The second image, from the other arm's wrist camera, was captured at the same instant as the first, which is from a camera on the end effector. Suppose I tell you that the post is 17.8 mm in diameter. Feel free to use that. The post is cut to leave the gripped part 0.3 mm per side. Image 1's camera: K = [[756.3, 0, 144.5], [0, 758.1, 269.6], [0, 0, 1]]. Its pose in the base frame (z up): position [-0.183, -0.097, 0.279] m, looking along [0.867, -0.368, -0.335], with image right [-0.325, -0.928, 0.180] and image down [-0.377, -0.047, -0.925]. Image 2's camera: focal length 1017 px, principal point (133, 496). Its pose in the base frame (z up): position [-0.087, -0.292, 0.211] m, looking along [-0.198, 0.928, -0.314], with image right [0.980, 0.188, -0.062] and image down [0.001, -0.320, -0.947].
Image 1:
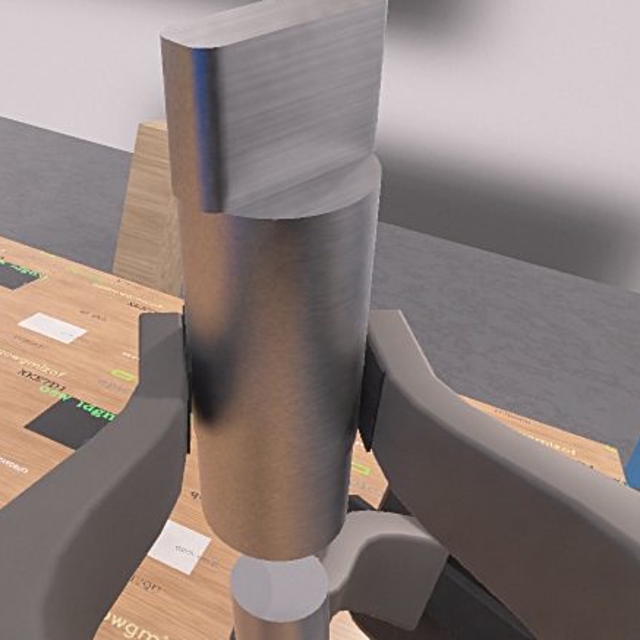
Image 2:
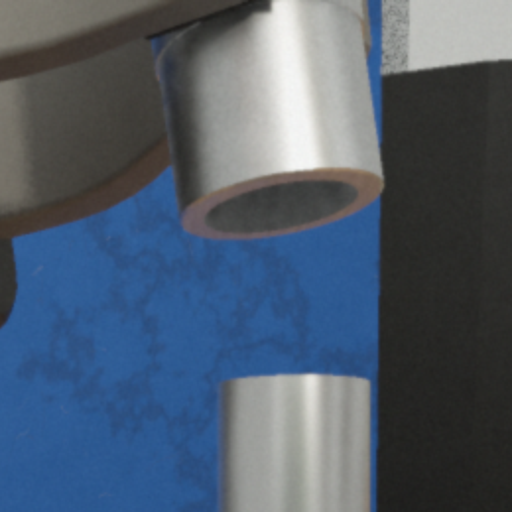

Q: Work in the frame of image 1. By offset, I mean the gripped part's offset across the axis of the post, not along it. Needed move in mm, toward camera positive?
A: -1.7 mm

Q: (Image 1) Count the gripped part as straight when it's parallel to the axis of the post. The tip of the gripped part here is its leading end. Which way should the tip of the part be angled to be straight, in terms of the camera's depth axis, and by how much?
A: Toward the camera, 7.5°

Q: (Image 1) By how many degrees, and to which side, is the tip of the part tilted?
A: 2.7° to the left

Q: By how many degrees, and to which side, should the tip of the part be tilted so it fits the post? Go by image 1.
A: 2.7° to the right
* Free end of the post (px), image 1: (278, 580)
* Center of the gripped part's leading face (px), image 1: (273, 499)
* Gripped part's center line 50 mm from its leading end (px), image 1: (275, 249)
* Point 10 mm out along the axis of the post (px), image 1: (275, 539)
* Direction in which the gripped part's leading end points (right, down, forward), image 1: [0.09, 0.83, 0.55]
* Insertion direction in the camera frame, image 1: [0.12, 0.89, 0.43]
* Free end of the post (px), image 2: (292, 383)
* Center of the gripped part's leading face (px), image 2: (280, 208)
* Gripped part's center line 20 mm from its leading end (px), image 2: (257, 44)
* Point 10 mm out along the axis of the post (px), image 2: (292, 298)
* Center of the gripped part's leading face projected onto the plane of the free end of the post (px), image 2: (280, 384)
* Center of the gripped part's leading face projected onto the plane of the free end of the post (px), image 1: (278, 587)
